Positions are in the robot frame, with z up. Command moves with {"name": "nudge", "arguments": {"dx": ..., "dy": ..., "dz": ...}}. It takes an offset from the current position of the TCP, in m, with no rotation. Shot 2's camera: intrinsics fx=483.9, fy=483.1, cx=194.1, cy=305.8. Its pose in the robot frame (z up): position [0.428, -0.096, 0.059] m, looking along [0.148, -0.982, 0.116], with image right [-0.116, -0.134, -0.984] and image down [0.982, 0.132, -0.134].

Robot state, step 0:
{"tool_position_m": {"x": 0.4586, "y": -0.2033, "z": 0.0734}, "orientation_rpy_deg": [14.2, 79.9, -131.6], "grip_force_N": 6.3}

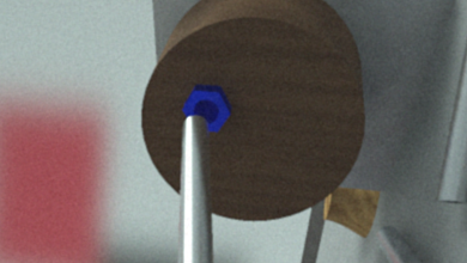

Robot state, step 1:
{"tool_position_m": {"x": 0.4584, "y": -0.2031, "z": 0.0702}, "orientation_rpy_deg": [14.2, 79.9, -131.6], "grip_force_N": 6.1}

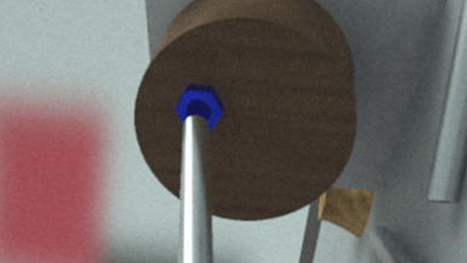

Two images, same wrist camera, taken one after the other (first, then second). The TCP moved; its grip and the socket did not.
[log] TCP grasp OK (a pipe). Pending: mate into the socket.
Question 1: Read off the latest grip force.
6.1 N

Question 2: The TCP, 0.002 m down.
{"name": "nudge", "arguments": {"dx": 0.0000, "dy": 0.0000, "dz": -0.0020}}

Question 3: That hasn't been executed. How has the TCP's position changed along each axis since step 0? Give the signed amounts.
{"x": -0.0002, "y": 0.0002, "z": -0.0032}
